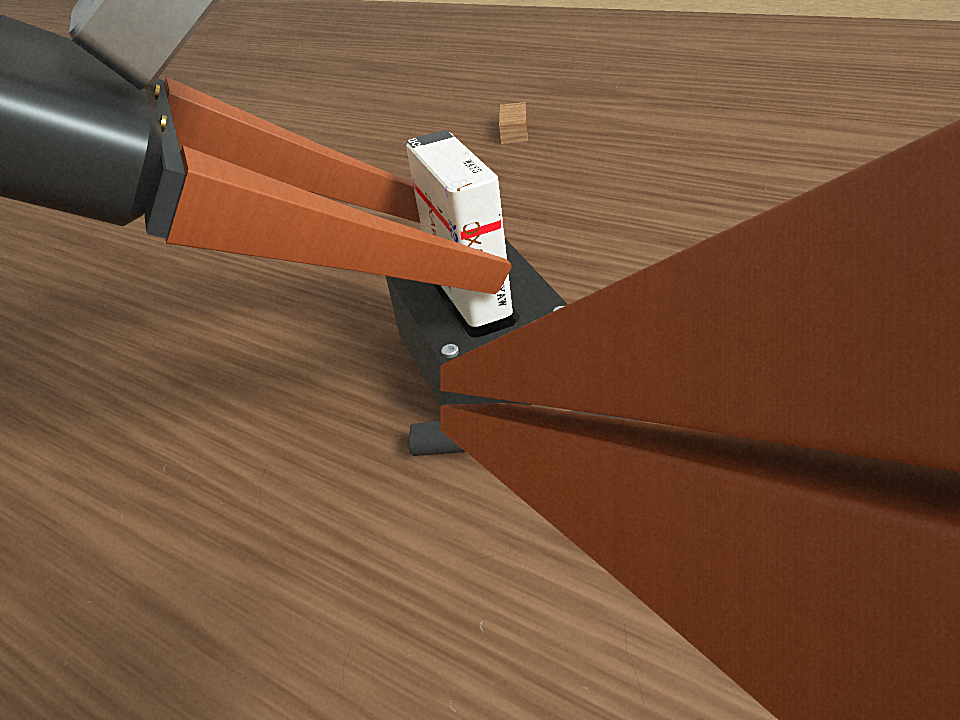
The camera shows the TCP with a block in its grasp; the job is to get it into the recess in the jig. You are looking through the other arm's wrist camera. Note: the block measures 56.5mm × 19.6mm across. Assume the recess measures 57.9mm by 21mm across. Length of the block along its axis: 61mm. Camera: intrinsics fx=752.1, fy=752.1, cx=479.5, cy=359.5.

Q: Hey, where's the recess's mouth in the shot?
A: (469, 294)

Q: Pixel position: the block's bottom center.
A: (468, 290)

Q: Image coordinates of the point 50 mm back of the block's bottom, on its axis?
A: (452, 184)

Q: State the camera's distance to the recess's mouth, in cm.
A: 33.2 cm

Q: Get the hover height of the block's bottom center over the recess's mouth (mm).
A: 2.5 mm

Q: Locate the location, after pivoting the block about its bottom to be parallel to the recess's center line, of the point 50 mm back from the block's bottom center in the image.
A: (452, 185)

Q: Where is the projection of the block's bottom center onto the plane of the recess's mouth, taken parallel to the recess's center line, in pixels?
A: (469, 294)

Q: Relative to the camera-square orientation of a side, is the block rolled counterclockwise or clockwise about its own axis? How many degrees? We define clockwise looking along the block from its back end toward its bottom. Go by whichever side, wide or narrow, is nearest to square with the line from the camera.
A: Counterclockwise, 17°
